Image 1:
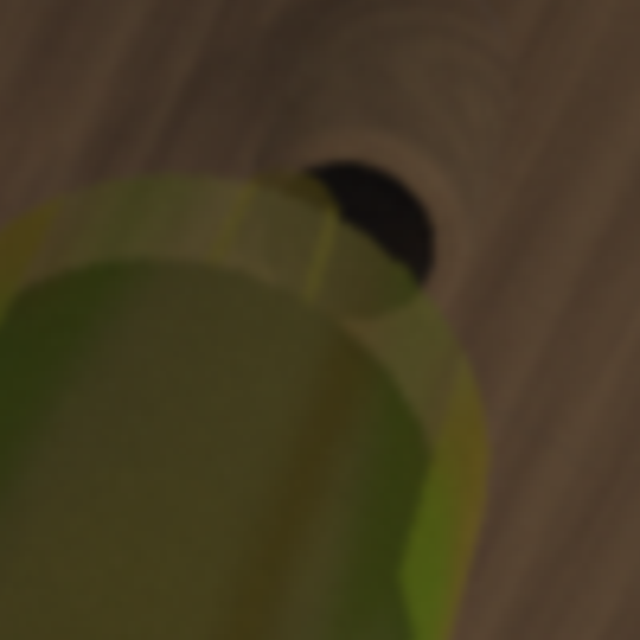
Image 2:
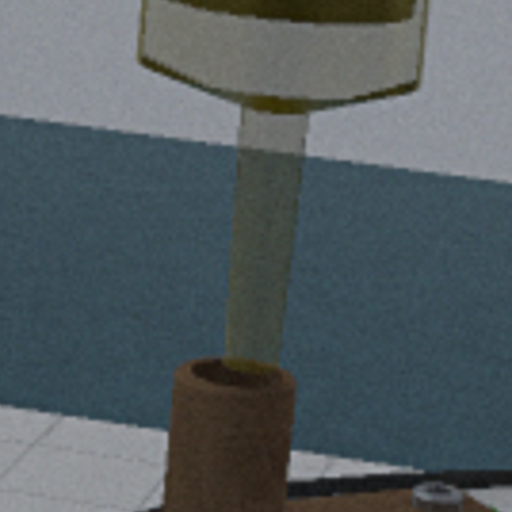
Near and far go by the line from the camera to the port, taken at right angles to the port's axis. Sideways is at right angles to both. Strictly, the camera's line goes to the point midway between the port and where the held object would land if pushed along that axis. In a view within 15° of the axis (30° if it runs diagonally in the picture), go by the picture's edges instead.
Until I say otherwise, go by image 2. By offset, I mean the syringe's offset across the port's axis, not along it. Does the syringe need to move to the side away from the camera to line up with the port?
Yes
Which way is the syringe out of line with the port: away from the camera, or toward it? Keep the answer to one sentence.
It is out of line toward the camera.
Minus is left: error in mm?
1.1 mm
